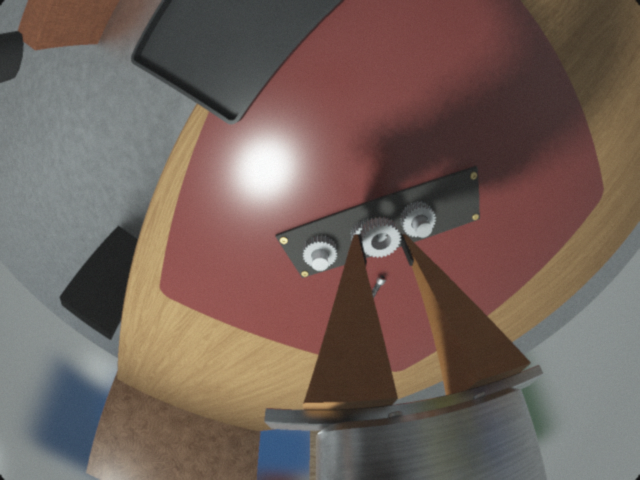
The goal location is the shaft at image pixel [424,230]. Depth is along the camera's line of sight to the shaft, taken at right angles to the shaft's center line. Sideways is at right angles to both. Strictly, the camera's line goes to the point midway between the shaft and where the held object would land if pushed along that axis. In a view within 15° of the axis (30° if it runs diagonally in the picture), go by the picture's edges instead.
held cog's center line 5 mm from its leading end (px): (380, 238)
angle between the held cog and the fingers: 0 degrees
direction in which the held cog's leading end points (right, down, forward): [-0.01, -0.59, 0.80]
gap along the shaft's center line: 2.8 mm
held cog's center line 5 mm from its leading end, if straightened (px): (380, 238)
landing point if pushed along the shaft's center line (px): (377, 231)
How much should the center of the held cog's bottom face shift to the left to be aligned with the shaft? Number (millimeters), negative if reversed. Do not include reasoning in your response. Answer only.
-31.3
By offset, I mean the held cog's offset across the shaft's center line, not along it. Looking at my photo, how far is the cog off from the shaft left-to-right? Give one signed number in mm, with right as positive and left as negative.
-31.3 mm
